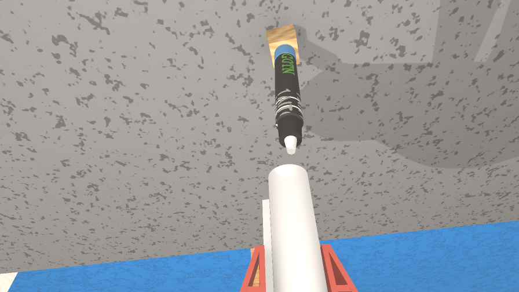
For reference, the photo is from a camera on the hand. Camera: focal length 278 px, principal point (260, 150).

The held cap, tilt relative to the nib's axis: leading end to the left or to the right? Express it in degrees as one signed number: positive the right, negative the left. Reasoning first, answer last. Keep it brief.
Leading end at (287, 176)
30 mm back along its center line: (296, 253)
If it were straight, that would be at (291, 253)
The difference has a component of 4.5 px to the right
At about 3.27 px/mm, that's 4.5 / 3.27 = 1.4 mm
Its tail end leans asin(1.4 / 30) = 3° that way, so its leading end points to the left
So: -3
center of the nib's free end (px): (291, 151)
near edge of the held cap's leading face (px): (286, 163)
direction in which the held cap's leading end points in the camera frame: [-0.02, -0.72, 0.69]
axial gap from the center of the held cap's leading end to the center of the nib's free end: 11.3 mm
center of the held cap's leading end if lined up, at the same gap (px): (292, 173)
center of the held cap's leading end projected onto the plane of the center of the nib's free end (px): (286, 154)
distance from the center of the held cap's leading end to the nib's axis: 2.6 mm
